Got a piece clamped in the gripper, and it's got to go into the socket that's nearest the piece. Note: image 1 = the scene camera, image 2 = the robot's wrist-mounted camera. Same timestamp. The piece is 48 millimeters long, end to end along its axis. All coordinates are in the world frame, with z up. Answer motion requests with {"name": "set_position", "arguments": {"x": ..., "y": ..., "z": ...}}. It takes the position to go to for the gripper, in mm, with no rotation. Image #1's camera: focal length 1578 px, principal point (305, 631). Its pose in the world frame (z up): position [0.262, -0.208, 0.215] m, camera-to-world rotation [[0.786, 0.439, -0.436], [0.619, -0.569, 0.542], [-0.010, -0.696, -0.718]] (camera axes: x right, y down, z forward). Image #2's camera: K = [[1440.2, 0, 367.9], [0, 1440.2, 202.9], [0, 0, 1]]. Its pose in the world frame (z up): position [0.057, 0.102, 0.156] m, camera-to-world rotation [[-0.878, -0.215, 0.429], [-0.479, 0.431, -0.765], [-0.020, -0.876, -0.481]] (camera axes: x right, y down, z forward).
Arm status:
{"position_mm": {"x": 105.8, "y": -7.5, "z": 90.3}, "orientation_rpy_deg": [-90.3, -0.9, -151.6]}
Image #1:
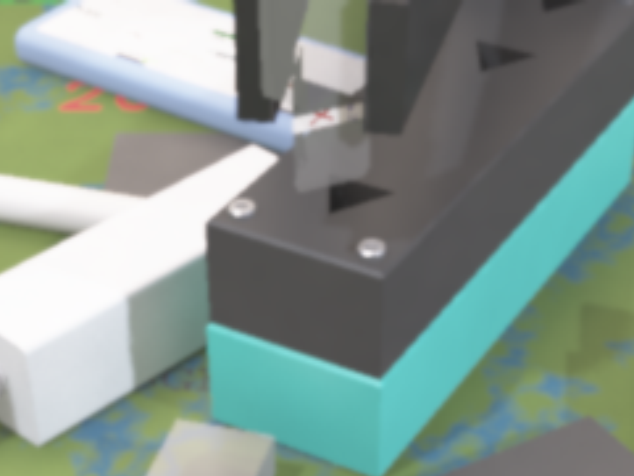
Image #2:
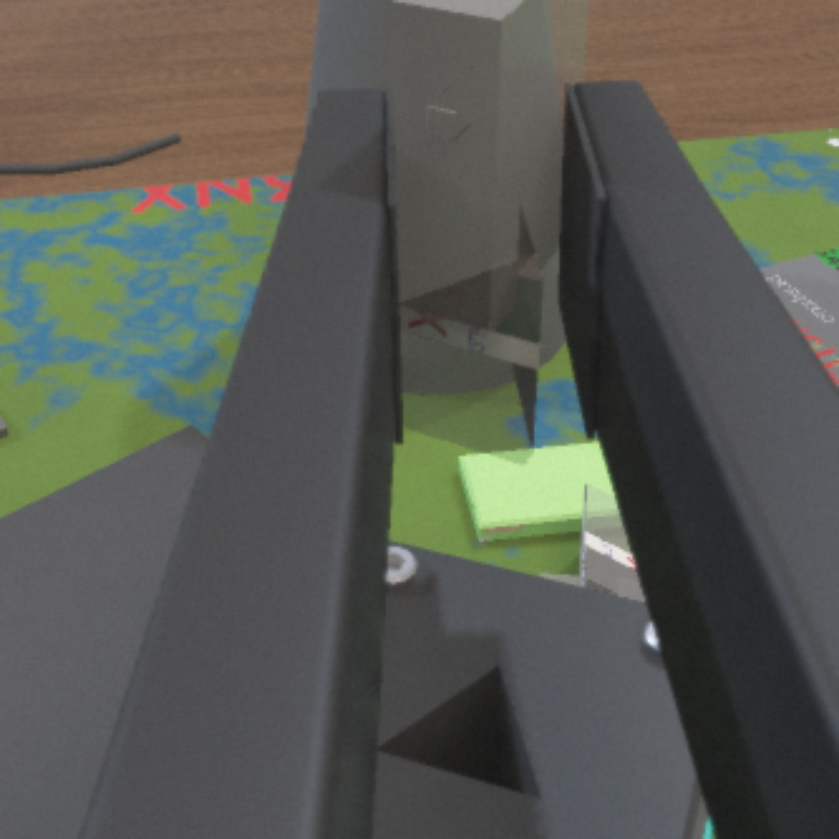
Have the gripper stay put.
{"name": "set_position", "arguments": {"x": 105.8, "y": -7.5, "z": 90.3}}
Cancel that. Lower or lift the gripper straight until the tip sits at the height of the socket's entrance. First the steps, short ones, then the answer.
Now at {"x": 105.8, "y": -7.5, "z": 90.3}
Move by {"x": 0.0, "y": 0.0, "z": -17.0}
x: 105.8 + 0.0 = 105.8
y: -7.5 + 0.0 = -7.5
z: 90.3 - 17.0 = 73.3
So: {"name": "set_position", "arguments": {"x": 105.8, "y": -7.5, "z": 73.3}}
